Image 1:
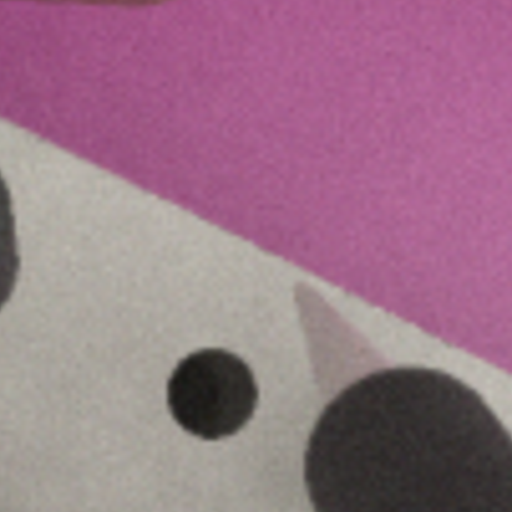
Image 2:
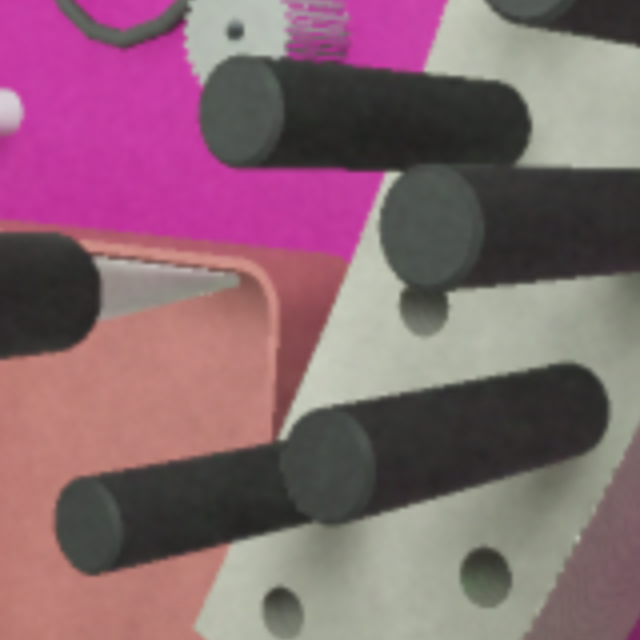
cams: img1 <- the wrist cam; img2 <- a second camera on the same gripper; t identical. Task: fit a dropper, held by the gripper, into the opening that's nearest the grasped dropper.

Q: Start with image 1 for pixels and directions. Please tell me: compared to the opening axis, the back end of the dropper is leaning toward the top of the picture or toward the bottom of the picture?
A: Down

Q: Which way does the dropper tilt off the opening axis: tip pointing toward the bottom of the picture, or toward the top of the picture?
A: Up

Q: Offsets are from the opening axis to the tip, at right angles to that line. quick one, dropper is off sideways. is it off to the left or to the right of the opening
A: to the right

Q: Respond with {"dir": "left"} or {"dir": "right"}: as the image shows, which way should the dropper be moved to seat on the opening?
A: {"dir": "left"}

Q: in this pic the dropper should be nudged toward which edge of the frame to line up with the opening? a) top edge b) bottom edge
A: b

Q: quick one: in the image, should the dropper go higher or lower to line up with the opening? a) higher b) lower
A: b
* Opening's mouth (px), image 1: (212, 393)
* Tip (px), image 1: (302, 290)
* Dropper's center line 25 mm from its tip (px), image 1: (342, 357)
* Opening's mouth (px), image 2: (423, 306)
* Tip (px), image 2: (233, 280)
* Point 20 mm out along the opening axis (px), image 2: (357, 313)
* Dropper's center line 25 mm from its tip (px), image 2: (161, 285)
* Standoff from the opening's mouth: 39.9 mm
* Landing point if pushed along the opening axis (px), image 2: (377, 270)
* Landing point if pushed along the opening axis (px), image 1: (262, 306)

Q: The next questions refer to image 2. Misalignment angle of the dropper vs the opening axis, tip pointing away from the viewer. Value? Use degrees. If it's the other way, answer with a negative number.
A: 17

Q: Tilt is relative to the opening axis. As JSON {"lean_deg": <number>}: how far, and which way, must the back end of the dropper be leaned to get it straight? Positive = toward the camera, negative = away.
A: {"lean_deg": -17}
